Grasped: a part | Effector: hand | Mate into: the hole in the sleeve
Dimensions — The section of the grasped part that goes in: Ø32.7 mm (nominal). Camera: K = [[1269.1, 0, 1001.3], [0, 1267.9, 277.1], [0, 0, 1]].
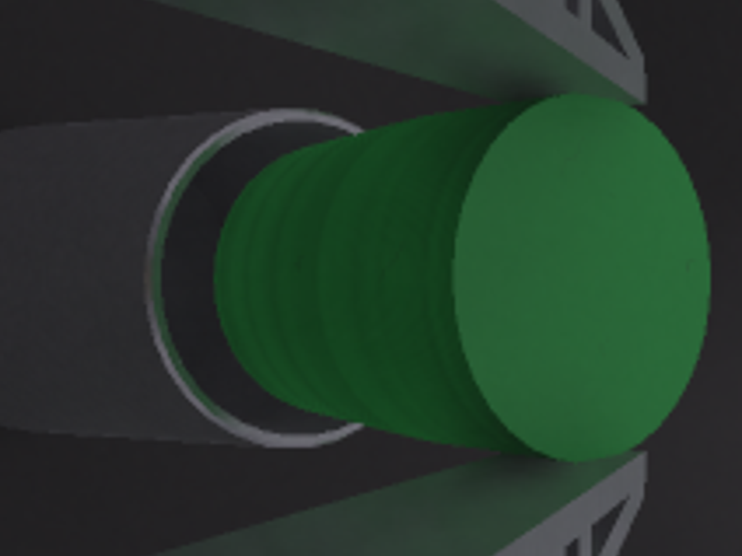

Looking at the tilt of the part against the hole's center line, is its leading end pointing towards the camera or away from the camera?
Away

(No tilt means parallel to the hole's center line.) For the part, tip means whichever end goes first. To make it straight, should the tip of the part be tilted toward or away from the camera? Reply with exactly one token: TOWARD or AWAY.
TOWARD

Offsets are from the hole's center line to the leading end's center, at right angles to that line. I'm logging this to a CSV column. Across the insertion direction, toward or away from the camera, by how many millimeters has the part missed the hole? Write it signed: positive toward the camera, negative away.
-1

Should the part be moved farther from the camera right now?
No
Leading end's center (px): (344,278)
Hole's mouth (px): (314,278)
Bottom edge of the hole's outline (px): (314,434)
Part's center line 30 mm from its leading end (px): (568,277)
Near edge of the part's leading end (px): (214,279)
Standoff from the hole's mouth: 3 mm
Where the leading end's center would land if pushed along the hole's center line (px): (324,278)
